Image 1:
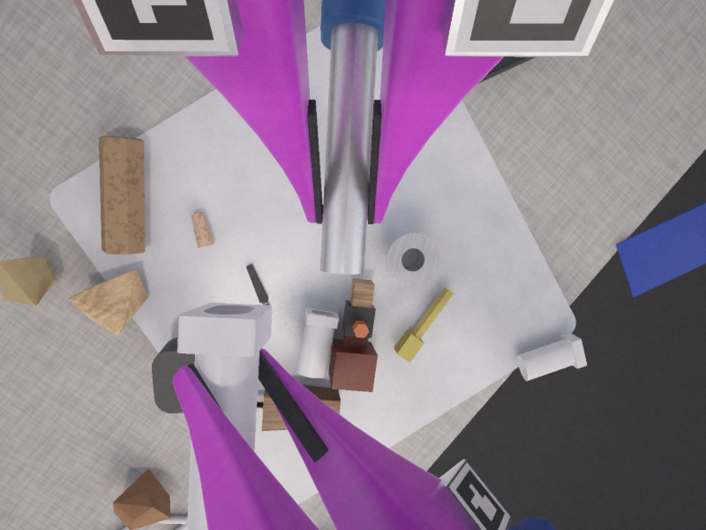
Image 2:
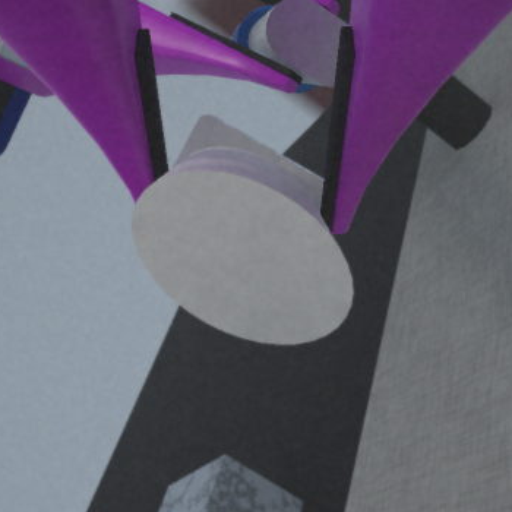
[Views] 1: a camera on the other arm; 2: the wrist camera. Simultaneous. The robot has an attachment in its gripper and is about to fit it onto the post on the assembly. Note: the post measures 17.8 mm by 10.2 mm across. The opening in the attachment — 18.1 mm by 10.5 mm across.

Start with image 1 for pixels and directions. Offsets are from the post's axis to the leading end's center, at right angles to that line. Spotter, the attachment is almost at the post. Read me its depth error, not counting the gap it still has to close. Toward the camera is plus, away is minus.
-4.7 mm

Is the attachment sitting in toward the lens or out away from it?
out

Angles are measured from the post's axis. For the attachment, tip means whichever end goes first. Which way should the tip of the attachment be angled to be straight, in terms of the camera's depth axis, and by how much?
Toward the camera, 4.4°

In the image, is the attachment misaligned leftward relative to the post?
Yes

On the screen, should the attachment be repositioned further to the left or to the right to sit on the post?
It should be repositioned further to the right.

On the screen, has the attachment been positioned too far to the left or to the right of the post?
It has been positioned too far to the left.
